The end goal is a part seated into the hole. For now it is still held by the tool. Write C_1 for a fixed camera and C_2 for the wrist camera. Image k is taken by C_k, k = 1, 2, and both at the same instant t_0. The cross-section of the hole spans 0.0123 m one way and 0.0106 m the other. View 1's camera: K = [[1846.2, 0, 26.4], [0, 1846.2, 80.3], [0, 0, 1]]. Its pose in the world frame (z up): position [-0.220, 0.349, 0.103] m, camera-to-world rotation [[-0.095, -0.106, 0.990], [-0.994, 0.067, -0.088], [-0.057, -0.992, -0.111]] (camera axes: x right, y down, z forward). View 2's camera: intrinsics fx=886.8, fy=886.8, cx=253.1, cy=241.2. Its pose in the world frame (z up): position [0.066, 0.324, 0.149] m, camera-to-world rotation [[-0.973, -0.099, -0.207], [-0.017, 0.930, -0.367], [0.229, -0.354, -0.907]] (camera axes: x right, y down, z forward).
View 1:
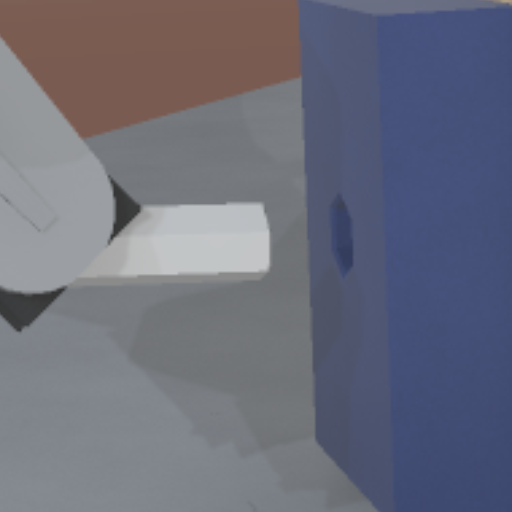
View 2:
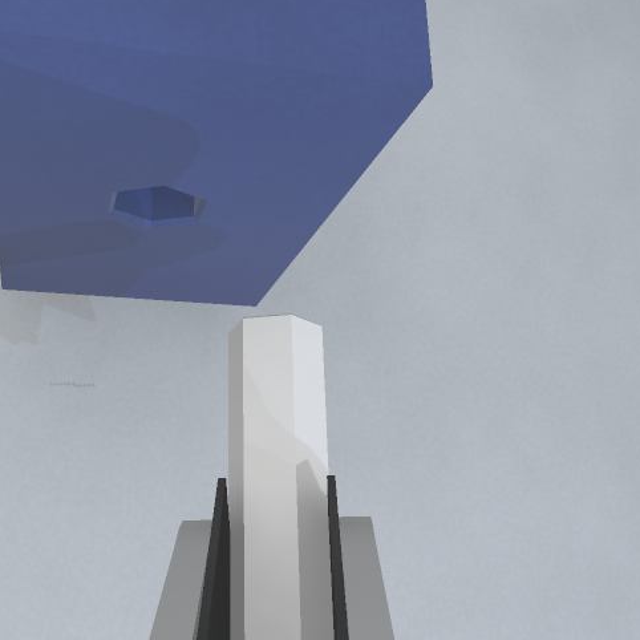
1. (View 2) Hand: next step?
Tilt the part's tail end 3° away from the viewer, pivoting on its tip. Turn it 5° anticlockwise, as seen from its tail end. Move the part 15.0 mm to the left. Then guide it straight in.
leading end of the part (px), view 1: (262, 241)
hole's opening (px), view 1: (341, 235)
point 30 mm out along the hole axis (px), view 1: (149, 250)
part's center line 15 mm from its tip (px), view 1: (160, 245)
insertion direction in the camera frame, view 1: [0.99, -0.07, 0.11]
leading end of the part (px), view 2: (274, 327)
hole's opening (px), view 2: (156, 207)
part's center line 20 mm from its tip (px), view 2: (278, 496)
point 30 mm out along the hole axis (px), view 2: (147, 444)
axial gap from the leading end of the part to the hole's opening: 15.9 mm
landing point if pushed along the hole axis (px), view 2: (273, 208)
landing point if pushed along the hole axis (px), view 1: (368, 233)
